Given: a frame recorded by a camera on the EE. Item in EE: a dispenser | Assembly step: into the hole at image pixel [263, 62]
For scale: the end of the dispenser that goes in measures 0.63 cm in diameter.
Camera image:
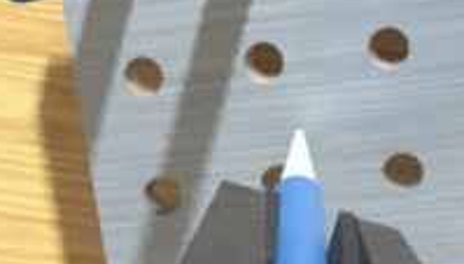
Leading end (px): x=299, y=134
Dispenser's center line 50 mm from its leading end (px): x=297, y=225
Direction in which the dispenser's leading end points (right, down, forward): [0.03, -0.30, 0.95]

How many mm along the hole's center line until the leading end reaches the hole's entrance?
Can't tell exactly when looking along the axis: about 0 to 20 mm. A look from the side would help.
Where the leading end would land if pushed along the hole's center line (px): x=300, y=133
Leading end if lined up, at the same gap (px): x=262, y=63

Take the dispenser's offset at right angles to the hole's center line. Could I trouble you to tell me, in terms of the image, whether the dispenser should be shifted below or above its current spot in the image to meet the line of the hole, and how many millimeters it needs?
Above, 12.1 mm

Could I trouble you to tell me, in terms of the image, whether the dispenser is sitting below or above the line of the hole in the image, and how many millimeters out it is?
Below, 12.1 mm

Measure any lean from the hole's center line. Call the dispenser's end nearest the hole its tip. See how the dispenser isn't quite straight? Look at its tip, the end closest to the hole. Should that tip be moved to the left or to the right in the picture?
Right

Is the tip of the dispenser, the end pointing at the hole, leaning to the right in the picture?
No

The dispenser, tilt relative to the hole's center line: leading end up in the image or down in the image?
Up

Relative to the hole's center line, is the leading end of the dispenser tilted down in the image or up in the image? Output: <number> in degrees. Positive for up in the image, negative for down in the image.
2.6

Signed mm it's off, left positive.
-6.5 mm

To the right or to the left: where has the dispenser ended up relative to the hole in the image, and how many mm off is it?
To the right, 6.5 mm
